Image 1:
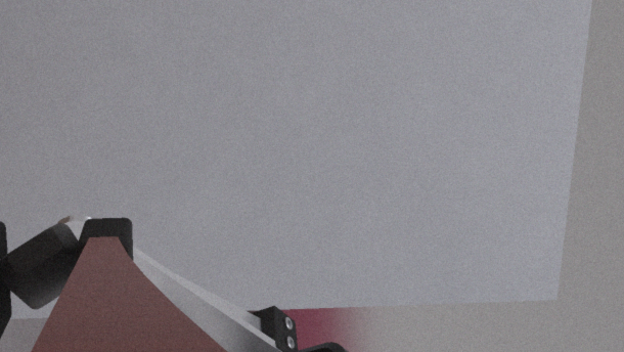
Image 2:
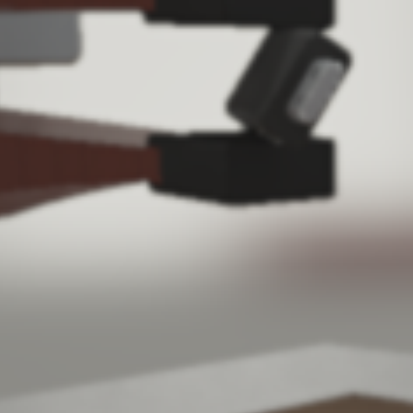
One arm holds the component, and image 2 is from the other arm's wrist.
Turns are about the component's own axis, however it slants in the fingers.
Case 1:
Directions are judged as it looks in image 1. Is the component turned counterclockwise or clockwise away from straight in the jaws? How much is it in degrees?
Counterclockwise, 32°
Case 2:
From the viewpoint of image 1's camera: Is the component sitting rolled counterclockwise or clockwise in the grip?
Counterclockwise
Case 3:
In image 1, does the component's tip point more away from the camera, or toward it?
Away
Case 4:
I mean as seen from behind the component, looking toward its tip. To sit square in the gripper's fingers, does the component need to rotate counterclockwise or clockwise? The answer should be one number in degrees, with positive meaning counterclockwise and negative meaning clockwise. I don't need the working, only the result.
-32
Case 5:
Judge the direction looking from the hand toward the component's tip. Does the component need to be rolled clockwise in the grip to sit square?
Yes
